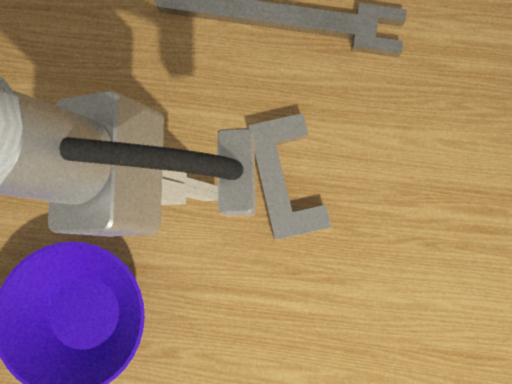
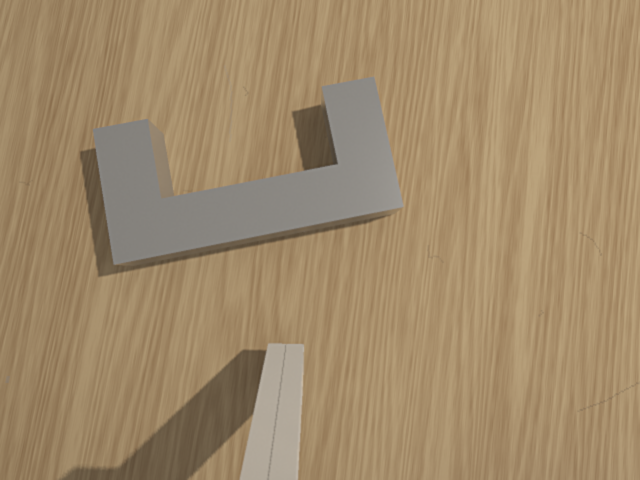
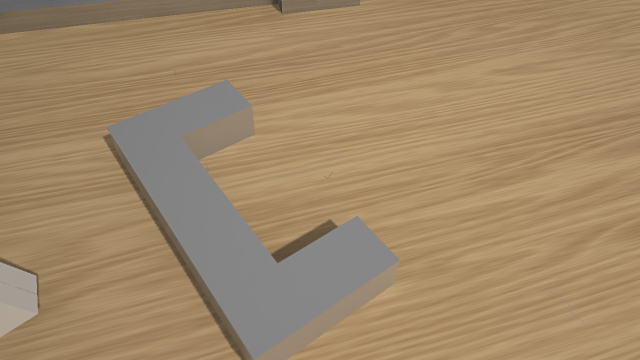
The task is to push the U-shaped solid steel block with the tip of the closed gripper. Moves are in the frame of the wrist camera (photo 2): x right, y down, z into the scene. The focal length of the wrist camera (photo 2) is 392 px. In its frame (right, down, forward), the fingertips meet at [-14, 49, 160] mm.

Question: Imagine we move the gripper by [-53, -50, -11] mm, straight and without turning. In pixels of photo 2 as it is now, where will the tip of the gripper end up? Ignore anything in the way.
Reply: [143, 237]

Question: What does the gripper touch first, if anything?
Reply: Nothing
